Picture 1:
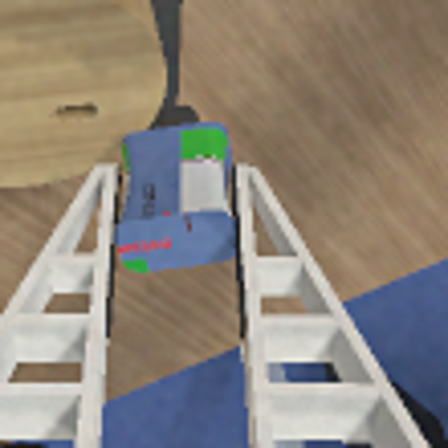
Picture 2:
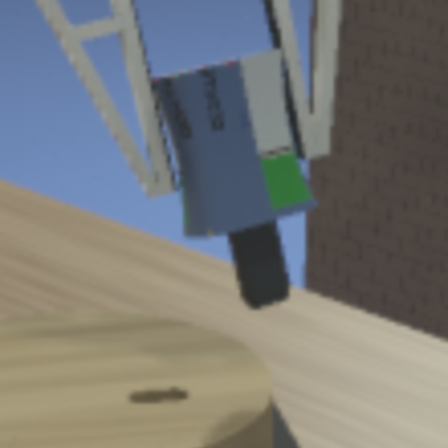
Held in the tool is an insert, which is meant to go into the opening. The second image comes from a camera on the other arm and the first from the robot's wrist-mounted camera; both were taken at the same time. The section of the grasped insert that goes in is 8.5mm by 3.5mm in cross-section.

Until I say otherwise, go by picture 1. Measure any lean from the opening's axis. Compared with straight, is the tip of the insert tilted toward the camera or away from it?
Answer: The tip is tilted 15.5° away from the camera.
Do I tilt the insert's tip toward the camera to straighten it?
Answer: Yes.
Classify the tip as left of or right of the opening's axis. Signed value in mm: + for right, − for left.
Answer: 20.6
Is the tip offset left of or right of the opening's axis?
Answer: Right
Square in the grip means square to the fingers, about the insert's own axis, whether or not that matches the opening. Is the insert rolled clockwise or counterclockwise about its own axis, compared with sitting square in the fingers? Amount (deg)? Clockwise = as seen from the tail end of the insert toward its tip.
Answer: Can't tell exactly from this view: somewhere between 11.0 degrees clockwise and 26.0 degrees counterclockwise. A closer look or another angle would help.
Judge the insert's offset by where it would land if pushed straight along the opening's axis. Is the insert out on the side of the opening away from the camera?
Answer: No
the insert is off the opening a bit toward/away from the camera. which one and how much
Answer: toward, 6.8 mm
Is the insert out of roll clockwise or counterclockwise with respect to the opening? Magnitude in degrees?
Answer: Hard to tell from this view: somewhere between 12.0 degrees clockwise and 25.0 degrees counterclockwise. A closer look or another angle would help.
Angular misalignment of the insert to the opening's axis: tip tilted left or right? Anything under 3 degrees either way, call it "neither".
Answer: Right
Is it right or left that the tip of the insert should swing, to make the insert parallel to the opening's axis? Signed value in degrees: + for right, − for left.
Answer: -8.9
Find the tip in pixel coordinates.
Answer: (177, 111)
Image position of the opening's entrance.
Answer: (75, 113)
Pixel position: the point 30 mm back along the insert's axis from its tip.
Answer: (176, 210)
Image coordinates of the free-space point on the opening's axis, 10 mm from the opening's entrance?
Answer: (81, 150)
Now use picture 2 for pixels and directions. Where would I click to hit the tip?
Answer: (269, 304)
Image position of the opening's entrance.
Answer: (158, 395)
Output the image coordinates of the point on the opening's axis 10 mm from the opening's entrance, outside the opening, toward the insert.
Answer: (157, 335)
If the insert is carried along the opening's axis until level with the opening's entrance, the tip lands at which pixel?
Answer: (268, 363)
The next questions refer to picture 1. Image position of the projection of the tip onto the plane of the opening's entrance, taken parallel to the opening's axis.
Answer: (168, 73)
